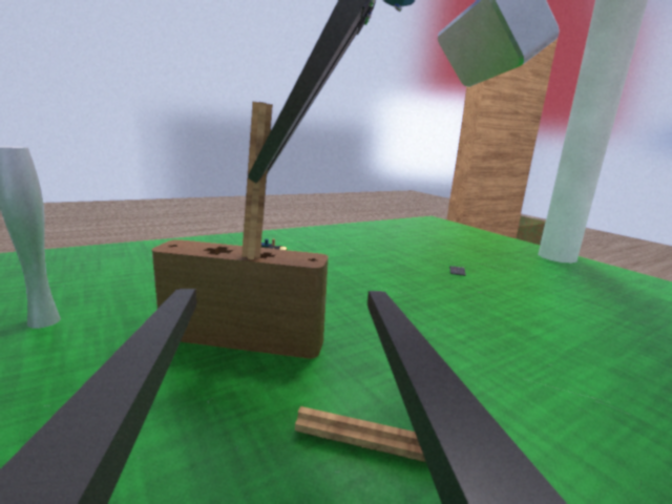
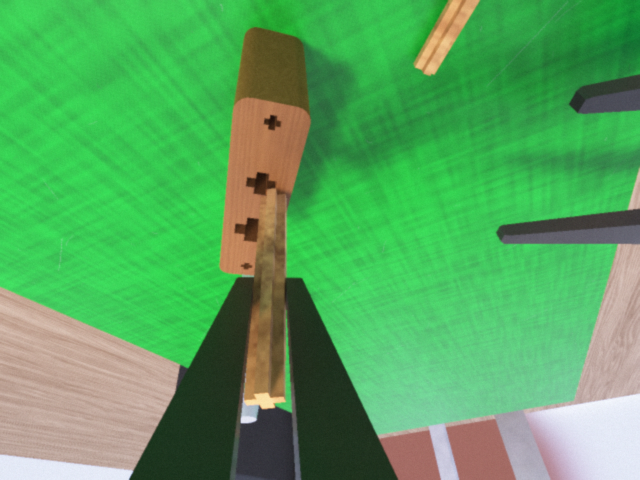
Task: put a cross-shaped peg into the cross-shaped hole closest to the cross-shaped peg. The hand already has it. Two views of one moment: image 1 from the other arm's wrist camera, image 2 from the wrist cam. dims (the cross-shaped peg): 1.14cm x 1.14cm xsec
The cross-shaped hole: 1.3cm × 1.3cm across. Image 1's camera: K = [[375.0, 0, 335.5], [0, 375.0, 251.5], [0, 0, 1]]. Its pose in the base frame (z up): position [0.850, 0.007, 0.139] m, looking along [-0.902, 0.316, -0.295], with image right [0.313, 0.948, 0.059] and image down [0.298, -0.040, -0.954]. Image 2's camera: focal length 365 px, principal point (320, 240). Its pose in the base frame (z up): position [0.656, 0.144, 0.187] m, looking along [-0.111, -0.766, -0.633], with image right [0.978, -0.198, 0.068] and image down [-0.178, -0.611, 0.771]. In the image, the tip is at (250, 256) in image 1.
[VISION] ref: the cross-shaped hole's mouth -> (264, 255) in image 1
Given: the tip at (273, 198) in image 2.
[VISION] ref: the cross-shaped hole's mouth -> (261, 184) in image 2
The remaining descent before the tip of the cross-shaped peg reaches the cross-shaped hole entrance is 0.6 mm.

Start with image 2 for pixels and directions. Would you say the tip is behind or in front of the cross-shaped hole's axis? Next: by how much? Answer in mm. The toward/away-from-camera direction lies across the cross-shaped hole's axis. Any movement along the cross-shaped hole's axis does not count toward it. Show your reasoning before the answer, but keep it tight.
Image 2: tip at (273, 198), cross-shaped hole at (261, 184)
Image 1: tip at (250, 256), cross-shaped hole at (264, 255)
Let g be the gap along the axis, d the offset away from image 2's camera, and s the offset to the right in image 2
s ≈ 5.8 mm
In image 2 it looks 6.1 mm out along the axis: 0.67 g + 0.74 d - 0.02 s = 6.1
In image 1 it looks -0.7 mm out along the axis: 0.95 g + 0.06 d - 0.3 s = -0.7
Solving: g = 0.6 mm, d = 7.9 mm
So: 7.9 mm behind
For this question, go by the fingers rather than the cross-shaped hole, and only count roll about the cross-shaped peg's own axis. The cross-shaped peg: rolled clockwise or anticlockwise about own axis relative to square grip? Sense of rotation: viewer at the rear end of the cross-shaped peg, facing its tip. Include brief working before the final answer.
Across its tip, its midline runs from (261, 199) to (286, 197)
Square in the fingers, that would run from (261, 197) to (286, 199)
So it's rolled about 11° anticlockwise
So: Anticlockwise
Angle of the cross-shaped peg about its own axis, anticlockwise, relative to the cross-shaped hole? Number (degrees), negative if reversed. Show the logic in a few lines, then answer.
Across its tip, its midline runs from (261, 199) to (286, 197)
Matched to the cross-shaped hole, that would run from (261, 196) to (286, 200)
So it's rolled about 19° anticlockwise
So: +19
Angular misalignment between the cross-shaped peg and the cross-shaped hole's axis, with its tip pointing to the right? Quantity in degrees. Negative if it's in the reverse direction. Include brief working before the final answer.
Tip at (273, 198)
50 mm back along its center line: (269, 285)
If it were straight, that would be at (272, 291)
The difference has a component of 2.6 px to the left
At about 2.71 px/mm, that's 2.6 / 2.71 = 1.0 mm
Its rear end leans asin(1.0 / 50) = 1° that way, so its tip points to the right
So: +1
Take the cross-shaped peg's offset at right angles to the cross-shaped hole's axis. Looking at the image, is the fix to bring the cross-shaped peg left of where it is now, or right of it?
The fix is to bring it left.
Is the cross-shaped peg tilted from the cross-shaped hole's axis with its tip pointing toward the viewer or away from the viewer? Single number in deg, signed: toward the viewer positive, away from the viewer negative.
-4
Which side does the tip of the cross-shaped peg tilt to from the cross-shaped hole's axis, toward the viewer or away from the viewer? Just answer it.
Away
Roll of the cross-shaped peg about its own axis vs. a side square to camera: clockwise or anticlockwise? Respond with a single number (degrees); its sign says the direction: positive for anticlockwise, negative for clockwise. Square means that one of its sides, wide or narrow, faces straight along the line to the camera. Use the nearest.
+12
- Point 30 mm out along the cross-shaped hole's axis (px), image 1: (265, 209)
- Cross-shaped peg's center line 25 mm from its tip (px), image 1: (253, 217)
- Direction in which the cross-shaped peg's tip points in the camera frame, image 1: [-0.13, 0.95, 0.28]
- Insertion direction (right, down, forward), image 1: [-0.06, 0.95, 0.30]
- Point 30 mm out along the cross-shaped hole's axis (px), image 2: (258, 235)
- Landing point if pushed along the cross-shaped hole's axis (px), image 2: (273, 197)
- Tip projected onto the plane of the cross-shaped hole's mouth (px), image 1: (251, 257)
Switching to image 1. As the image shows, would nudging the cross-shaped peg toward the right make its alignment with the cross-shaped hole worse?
No
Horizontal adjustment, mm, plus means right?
8.8 mm
